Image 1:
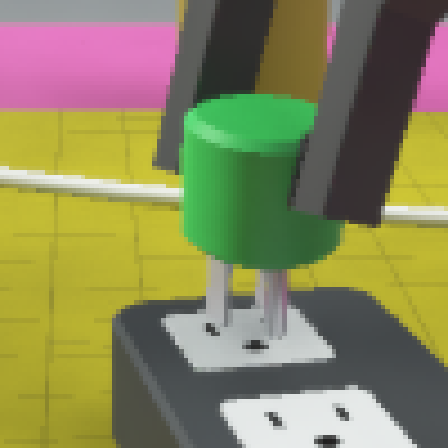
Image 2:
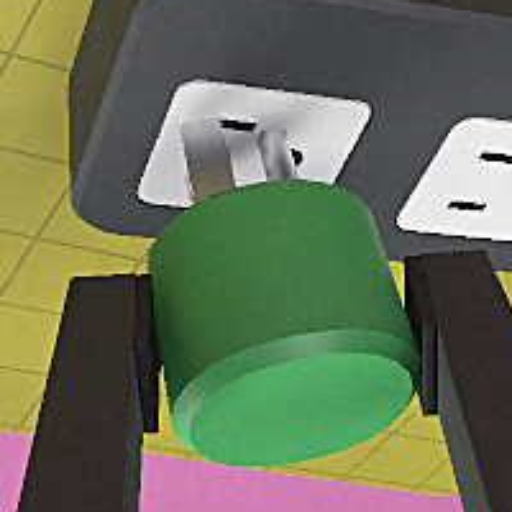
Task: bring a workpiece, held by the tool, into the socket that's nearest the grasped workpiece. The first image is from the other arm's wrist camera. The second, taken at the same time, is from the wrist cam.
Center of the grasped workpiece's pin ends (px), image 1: (257, 323)
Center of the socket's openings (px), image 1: (247, 335)
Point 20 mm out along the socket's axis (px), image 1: (249, 242)
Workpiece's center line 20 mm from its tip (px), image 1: (261, 234)
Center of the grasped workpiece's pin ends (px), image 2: (233, 142)
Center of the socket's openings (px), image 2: (252, 155)
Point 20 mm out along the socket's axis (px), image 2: (270, 261)
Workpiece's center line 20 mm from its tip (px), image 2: (260, 249)
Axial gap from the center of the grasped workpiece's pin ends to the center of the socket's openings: 1 mm
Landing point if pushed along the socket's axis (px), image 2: (233, 138)
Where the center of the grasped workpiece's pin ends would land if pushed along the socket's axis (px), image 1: (257, 327)
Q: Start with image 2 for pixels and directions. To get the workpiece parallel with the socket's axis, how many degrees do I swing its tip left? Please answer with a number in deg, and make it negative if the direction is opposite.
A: -4
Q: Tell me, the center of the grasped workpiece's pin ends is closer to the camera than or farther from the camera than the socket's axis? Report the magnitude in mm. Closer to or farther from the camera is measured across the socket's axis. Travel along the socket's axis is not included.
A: 5 mm closer
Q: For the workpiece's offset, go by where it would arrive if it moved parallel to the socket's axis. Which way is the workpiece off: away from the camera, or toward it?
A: toward
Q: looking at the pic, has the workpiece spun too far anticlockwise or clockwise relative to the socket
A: anticlockwise
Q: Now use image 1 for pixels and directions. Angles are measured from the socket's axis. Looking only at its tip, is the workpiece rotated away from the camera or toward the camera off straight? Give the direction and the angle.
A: Away from the camera, 4°
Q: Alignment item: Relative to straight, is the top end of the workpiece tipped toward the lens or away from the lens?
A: The top end is tipped 4° toward the lens.
